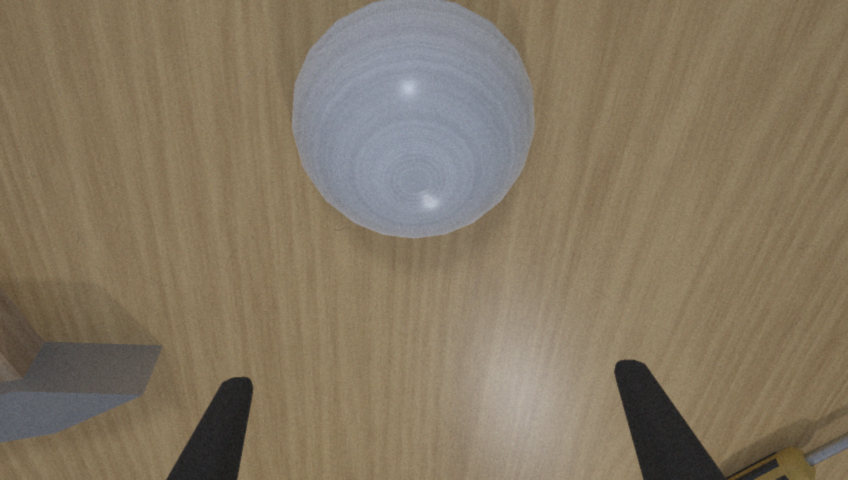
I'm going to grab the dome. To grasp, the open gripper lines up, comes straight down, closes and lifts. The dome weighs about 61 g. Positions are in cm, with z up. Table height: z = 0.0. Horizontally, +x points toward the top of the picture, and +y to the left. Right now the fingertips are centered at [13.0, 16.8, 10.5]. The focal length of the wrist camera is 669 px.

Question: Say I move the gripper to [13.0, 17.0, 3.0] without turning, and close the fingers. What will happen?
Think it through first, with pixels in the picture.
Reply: Open fingertips: [295, 169] and [536, 158]
Their height above the table: 3.0 cm
Way in: clear.
The fingers overlap it by 0.7 cm from their tips.
They meet a corner or a slope.
That's too steep for friction to hold.
Answer: It slips out of the fingers as they lift.
